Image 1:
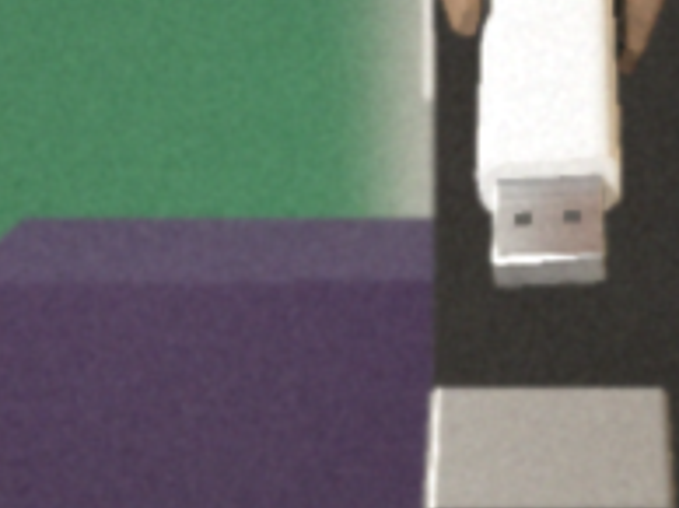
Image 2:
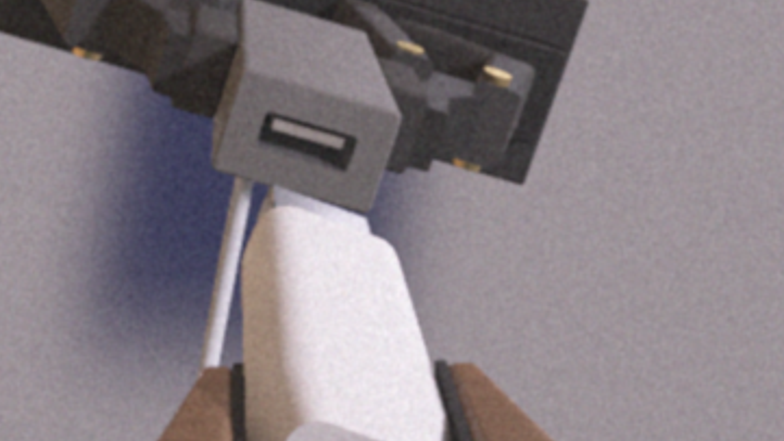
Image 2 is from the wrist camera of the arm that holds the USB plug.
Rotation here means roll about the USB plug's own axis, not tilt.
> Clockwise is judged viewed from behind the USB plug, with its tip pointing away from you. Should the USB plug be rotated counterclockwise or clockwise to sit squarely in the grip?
counterclockwise

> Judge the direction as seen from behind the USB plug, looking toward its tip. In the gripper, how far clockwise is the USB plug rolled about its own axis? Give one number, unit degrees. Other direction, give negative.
+21.8

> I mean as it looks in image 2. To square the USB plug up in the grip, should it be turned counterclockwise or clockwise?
counterclockwise

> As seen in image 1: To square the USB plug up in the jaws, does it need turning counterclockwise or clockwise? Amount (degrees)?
clockwise, 21.8°
